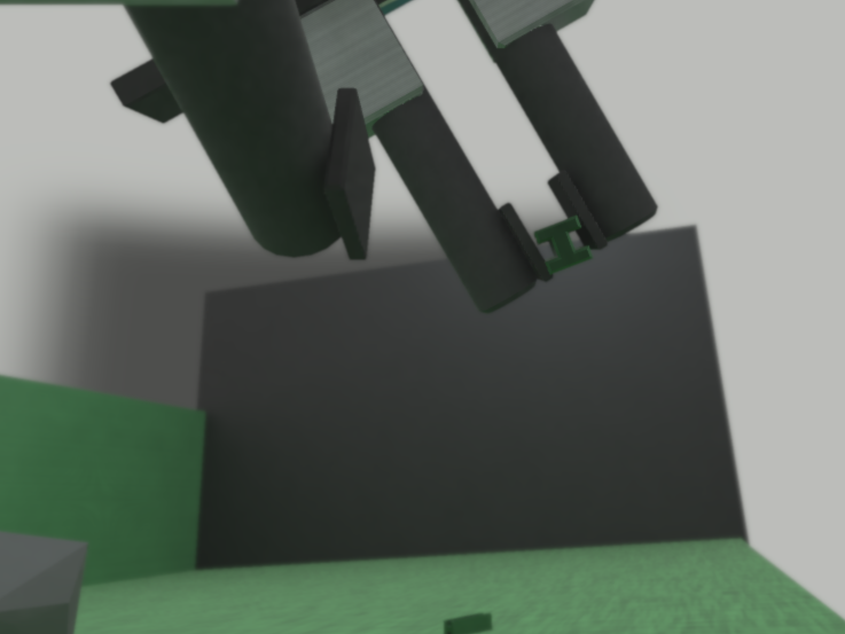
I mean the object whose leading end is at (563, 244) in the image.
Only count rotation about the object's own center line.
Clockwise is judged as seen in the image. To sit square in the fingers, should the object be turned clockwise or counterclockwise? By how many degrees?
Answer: Counterclockwise, 10°

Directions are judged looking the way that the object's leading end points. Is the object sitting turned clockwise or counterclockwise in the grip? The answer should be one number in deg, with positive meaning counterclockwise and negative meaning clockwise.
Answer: 10

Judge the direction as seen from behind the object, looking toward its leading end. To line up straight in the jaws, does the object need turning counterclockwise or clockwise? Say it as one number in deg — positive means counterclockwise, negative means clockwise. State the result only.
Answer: -10

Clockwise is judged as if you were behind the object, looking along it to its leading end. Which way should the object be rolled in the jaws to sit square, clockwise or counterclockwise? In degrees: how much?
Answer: Clockwise, 10°
